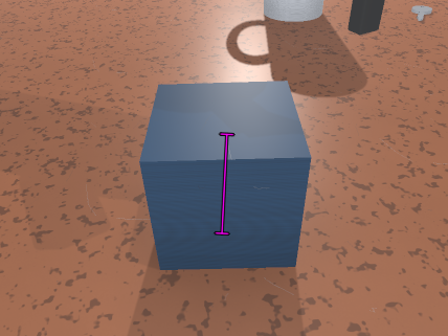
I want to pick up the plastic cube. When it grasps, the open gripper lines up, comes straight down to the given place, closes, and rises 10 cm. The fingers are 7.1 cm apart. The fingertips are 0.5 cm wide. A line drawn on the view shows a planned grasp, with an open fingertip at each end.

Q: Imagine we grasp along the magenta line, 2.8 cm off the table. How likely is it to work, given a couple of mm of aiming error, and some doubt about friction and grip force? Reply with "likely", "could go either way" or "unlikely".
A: likely
